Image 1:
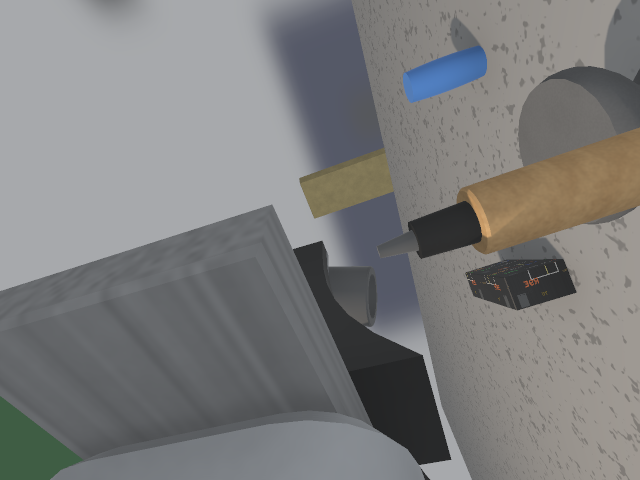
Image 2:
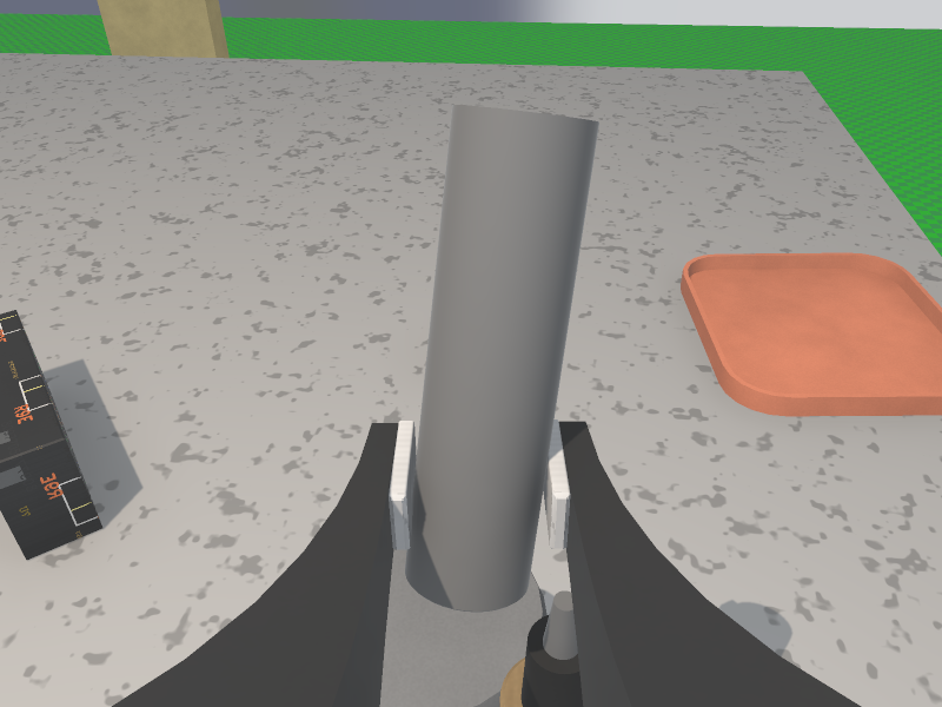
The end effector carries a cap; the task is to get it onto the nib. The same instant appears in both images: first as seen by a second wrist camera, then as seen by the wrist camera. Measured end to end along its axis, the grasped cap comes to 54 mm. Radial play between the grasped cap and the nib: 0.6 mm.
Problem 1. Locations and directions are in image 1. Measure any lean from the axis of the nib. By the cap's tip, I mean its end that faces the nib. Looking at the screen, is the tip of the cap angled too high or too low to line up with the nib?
Too low
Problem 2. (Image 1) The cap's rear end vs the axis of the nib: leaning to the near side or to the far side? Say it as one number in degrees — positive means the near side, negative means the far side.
-11.4
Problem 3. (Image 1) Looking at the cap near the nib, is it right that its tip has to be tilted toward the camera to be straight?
No
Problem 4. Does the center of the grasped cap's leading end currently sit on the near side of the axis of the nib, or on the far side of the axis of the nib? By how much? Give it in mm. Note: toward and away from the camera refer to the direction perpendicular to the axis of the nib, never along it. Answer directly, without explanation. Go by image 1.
Far side, 7.6 mm
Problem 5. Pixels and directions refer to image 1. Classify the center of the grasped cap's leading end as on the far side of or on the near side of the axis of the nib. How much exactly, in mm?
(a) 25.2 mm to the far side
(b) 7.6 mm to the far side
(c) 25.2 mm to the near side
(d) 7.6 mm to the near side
b
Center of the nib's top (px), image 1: (378,252)
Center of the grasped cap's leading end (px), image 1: (372,296)
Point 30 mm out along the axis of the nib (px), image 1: (258,291)
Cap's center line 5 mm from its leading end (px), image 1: (353,295)
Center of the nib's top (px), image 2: (565,600)
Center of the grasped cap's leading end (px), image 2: (466,576)
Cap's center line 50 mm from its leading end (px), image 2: (520,151)
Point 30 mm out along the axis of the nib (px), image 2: (582,414)
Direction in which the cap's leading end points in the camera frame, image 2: [-0.11, 0.96, 0.27]
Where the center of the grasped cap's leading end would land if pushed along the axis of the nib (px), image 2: (467,599)
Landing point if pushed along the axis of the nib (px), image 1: (390,290)
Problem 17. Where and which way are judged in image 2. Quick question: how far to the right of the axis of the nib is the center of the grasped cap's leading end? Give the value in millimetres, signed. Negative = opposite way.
-12.2
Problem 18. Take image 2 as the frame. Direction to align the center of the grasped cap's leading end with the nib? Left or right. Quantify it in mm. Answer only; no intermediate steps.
Right, 12.2 mm
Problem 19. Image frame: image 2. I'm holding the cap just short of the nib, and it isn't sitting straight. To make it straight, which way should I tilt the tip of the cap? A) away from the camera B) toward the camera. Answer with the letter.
A
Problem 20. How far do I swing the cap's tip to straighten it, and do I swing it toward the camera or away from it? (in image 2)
20.0°, away from the camera
